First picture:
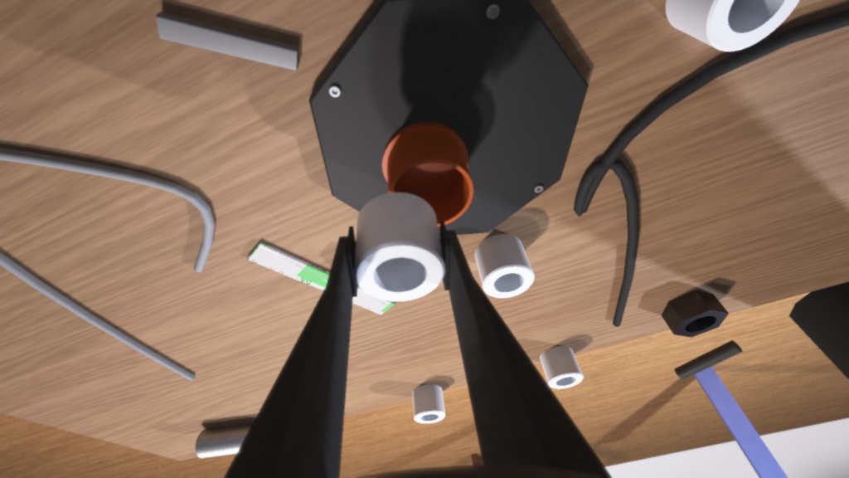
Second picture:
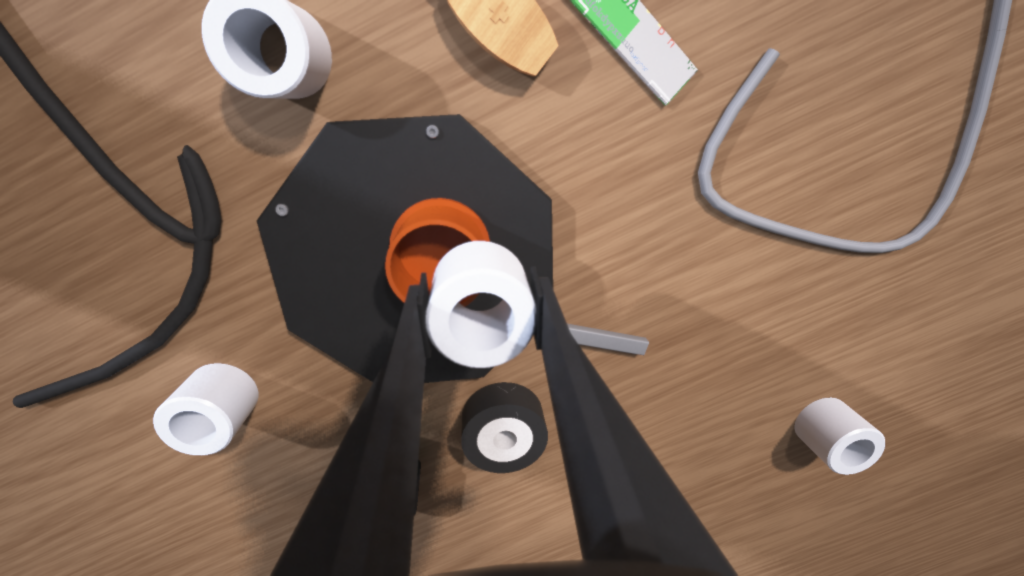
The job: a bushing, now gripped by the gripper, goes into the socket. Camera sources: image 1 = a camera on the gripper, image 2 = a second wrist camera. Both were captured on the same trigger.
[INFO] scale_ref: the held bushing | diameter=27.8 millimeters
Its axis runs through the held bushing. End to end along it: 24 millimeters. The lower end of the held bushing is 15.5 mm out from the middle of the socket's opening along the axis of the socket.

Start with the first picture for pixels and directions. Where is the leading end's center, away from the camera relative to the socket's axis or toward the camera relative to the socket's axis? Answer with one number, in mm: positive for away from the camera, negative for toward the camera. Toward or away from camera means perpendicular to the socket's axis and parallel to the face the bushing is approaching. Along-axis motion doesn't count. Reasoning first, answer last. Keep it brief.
The first picture: leading end at (397, 224), socket at (431, 196)
The second picture: leading end at (479, 286), socket at (437, 269)
Let g be the gap along the axis, d the offset away from the first picture's camera, and s the offset to the right in the first picture
s ≈ -13.5 mm
In the first picture it looks 7.6 mm out along the axis: 0.62 g + 0.78 d + 0.06 s = 7.6
In the second picture it looks 2.7 mm out along the axis: 0.36 g - 0.88 d + 0.31 s = 2.7
Solving: g = 15.5 mm, d = -1.5 mm
So: -1.5
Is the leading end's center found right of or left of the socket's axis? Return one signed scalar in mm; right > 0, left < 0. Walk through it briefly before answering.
Leading end at (397, 224), socket at (431, 196)
Gap along the axis ≈ 15.5 mm
Pushed straight in, it lands at (395, 197)
Its miss has a component of 35.4 px left
Scale that way ≈ 2.61 px/mm
Offset = 35.4 / 2.61 = 13.6 mm
So: -13.6
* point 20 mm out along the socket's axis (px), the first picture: (437, 231)
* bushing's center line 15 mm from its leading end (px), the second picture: (481, 307)
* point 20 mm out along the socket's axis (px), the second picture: (432, 293)
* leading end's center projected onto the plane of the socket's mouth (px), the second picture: (478, 268)
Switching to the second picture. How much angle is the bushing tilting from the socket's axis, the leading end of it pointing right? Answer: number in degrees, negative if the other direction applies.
0
